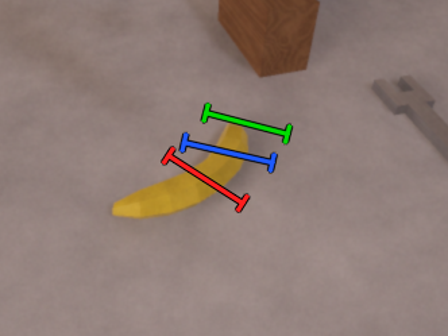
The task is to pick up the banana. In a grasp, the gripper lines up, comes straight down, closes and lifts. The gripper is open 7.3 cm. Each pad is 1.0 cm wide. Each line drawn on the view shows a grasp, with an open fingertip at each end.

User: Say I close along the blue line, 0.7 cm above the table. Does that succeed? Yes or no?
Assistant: Yes
